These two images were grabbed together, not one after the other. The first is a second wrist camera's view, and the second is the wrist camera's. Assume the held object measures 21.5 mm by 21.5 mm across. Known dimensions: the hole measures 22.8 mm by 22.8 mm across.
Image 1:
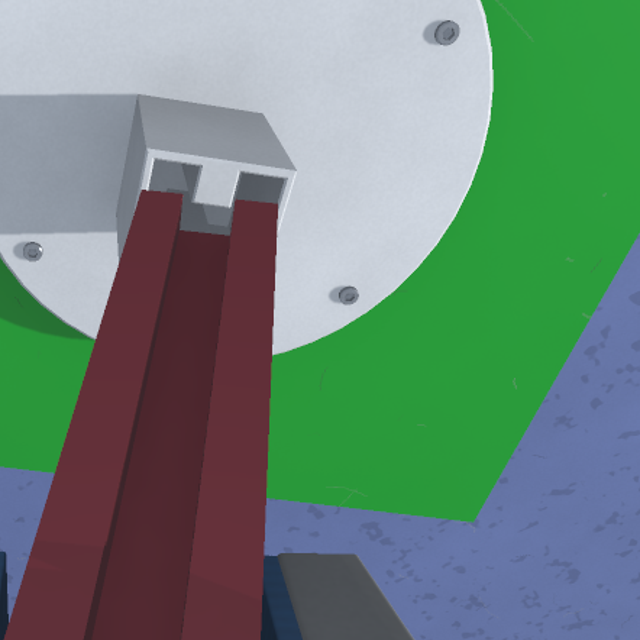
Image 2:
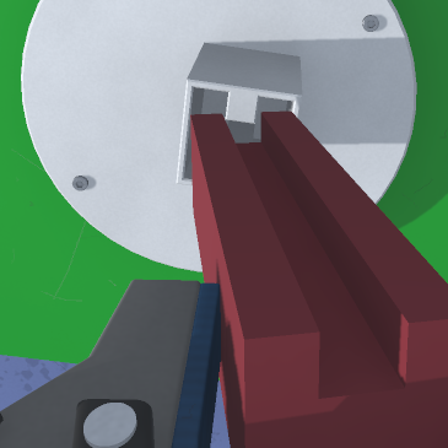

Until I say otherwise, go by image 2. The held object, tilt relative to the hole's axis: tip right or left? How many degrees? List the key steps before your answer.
Tip at (242, 161)
50 mm back along its center line: (284, 259)
If it were straight, that would be at (220, 300)
The difference has a component of 56.3 px right
At about 6.82 px/mm, that's 56.3 / 6.82 = 8.3 mm
Its rear end leans asin(8.3 / 50) = 10° that way, so its tip points left
Answer: 10° left
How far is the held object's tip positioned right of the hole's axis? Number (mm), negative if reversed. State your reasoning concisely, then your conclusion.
Tip at (242, 161), hole at (237, 141)
Gap along the axis ≈ 10.2 mm
Pushed straight in, it lands at (244, 143)
Its miss has a component of 7.5 px right
Scale that way ≈ 4.35 px/mm
Offset = 7.5 / 4.35 = 1.7 mm
Answer: 1.7
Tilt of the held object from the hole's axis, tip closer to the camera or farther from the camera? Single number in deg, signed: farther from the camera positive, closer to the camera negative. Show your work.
Tip at (242, 161)
50 mm back along its center line: (284, 259)
If it were straight, that would be at (220, 300)
The difference has a component of 45.6 px closer to the camera
At about 5.84 px/mm, that's 45.6 / 5.84 = 7.8 mm
Its rear end leans asin(7.8 / 50) = 9° that way, so its tip points farther from the camera
Answer: 9
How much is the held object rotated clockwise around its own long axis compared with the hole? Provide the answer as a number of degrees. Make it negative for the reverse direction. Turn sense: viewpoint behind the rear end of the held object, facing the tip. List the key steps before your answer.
Across its tip, its midline runs from (191, 163) to (290, 158)
Matched to the hole, that would run from (192, 157) to (290, 165)
So it's rolled about 7° counterclockwise
Answer: -7
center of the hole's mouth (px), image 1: (205, 230)
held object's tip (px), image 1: (202, 253)
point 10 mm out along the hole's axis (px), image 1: (211, 255)
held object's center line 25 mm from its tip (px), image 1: (186, 348)
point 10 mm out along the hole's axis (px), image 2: (234, 158)
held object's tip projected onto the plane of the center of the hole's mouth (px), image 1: (195, 228)
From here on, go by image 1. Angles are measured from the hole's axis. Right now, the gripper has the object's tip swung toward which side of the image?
Right
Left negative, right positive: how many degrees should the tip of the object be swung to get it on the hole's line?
-13°
